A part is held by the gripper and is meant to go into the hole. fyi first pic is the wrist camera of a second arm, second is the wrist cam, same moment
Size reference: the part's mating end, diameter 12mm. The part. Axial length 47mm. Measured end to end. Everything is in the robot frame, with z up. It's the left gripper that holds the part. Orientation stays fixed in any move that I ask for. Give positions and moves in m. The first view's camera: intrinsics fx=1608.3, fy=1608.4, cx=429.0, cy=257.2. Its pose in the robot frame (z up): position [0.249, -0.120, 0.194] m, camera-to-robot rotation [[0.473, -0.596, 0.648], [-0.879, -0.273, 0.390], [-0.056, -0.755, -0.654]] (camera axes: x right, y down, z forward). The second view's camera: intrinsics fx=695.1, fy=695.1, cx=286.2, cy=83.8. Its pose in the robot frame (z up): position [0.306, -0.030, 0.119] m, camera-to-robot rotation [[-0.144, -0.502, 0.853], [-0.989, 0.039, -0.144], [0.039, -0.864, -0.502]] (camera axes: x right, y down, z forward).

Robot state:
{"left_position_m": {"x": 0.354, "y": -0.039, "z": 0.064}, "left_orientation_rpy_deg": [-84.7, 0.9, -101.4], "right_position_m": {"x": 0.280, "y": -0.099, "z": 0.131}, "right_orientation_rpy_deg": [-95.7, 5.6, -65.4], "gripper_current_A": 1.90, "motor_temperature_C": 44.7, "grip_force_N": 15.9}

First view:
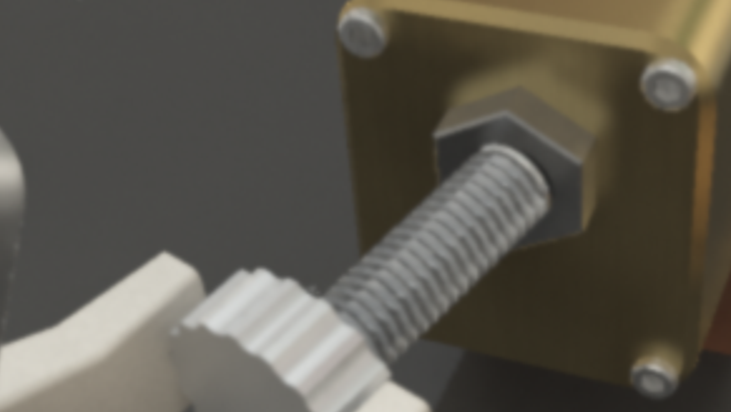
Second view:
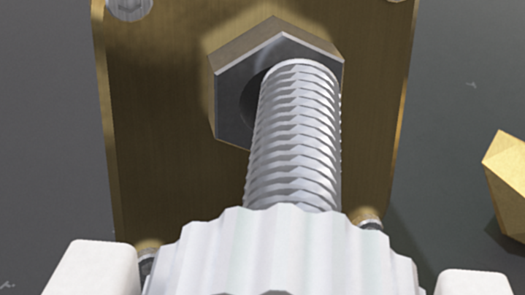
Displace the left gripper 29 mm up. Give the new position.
{"x": 0.354, "y": -0.039, "z": 0.093}
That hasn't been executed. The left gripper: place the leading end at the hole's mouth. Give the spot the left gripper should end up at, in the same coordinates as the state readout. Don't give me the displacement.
{"x": 0.357, "y": -0.037, "z": 0.060}
